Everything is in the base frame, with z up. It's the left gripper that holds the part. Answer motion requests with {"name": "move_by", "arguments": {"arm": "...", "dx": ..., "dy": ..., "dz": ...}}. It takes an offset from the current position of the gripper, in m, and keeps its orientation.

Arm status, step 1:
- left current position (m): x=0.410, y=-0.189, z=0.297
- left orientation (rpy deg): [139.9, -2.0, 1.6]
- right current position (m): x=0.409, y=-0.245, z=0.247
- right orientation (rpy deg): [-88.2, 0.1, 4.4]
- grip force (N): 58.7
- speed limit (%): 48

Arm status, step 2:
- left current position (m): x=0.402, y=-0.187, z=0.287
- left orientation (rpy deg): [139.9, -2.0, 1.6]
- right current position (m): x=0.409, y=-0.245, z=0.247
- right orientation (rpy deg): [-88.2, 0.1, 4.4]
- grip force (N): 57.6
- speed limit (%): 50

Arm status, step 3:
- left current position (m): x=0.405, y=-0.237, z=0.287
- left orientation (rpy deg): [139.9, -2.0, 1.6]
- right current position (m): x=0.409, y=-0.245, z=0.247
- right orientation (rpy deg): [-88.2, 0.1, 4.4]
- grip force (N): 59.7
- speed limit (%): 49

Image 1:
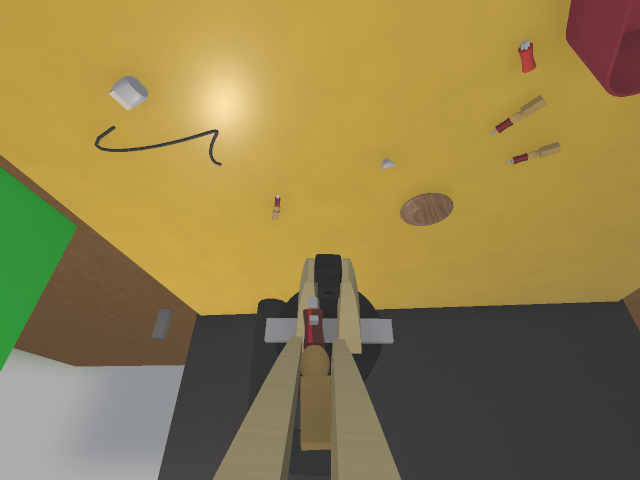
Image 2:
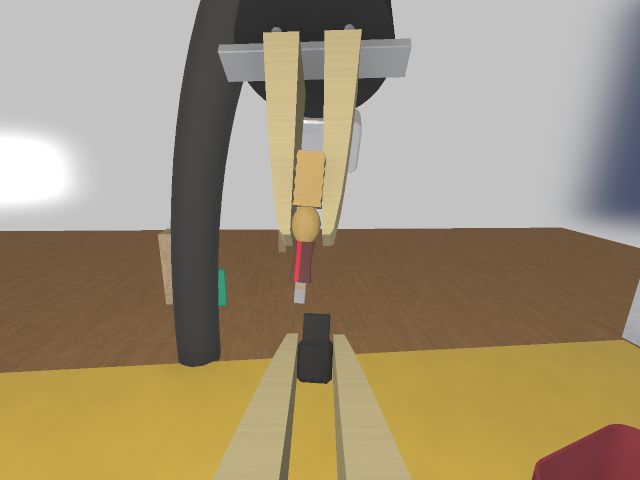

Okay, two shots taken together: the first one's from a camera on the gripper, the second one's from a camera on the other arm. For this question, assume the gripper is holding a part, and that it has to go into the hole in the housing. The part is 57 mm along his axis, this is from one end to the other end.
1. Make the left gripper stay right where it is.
{"name": "move_by", "arguments": {"arm": "left", "dx": 0.000, "dy": 0.000, "dz": 0.000}}
